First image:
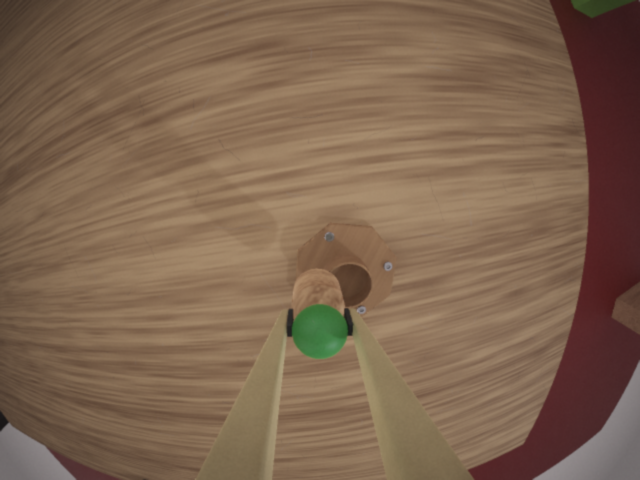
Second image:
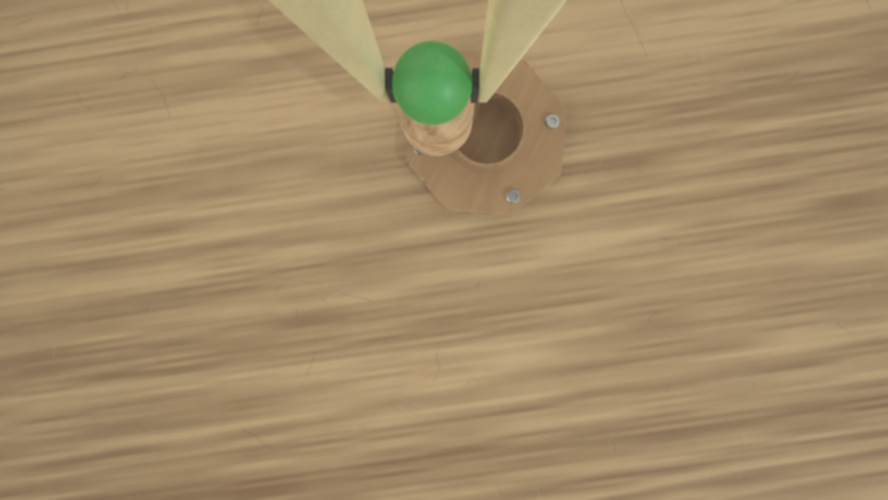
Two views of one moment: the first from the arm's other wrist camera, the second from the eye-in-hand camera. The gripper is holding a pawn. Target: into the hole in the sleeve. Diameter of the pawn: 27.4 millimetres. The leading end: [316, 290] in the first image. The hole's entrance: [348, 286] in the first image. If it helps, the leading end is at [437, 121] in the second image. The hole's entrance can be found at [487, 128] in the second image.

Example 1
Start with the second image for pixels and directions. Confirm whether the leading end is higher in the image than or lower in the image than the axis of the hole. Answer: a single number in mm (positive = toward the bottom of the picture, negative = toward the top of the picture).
-1.0
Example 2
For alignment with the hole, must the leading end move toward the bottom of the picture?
yes
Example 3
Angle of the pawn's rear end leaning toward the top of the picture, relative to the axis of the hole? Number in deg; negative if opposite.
0
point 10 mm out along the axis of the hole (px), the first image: [351, 292]
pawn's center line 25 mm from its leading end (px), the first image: [318, 309]
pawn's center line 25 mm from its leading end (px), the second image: [434, 103]
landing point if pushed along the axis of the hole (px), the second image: [437, 125]
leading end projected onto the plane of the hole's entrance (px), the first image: [316, 285]
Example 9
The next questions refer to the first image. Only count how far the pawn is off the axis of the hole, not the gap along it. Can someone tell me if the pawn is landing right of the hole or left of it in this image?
It's landing left of it.
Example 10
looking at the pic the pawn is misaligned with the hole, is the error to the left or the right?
to the left
